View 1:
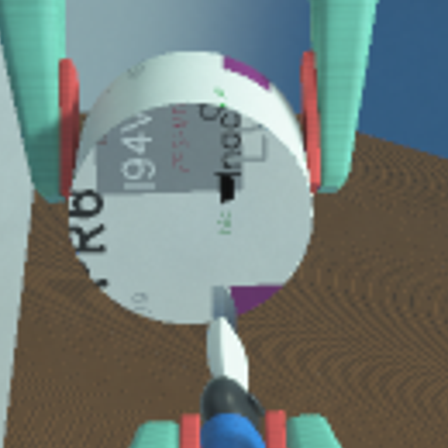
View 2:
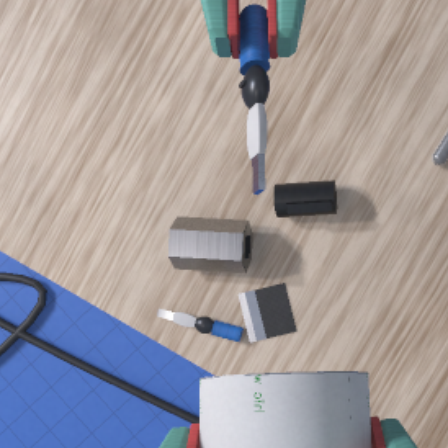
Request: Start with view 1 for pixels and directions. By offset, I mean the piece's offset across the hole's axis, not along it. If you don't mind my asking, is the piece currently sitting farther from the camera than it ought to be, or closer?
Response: closer
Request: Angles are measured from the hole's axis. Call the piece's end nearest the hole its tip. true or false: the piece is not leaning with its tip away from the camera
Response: true
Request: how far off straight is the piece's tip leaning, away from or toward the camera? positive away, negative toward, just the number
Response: -4°
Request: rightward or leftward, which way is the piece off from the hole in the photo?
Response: leftward
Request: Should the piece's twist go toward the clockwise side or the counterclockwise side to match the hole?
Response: clockwise
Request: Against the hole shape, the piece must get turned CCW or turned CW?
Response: CW
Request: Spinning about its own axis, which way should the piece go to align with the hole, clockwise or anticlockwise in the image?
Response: It should go clockwise.
